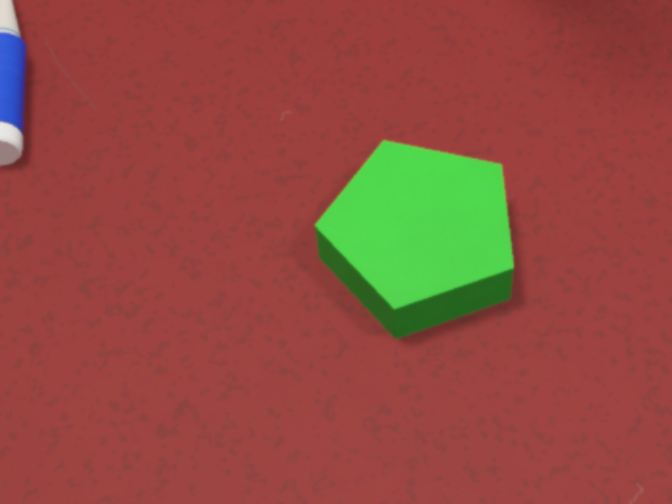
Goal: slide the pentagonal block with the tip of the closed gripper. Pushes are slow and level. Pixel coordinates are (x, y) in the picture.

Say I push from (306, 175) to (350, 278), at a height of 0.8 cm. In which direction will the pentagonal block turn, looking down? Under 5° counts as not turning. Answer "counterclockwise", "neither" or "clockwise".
counterclockwise
